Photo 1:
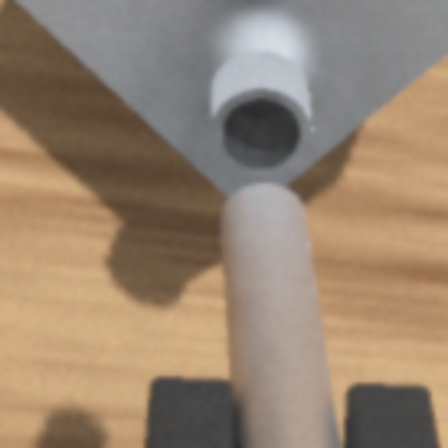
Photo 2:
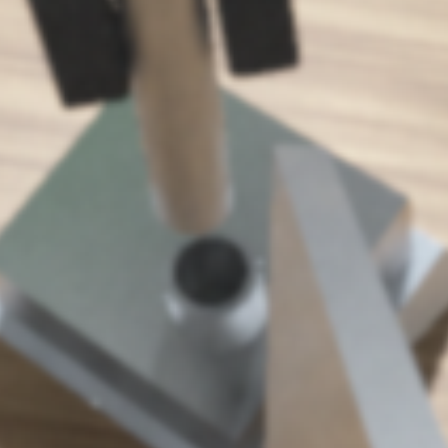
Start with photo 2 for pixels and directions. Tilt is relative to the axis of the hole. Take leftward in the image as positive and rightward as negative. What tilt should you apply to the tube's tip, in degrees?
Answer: -2°
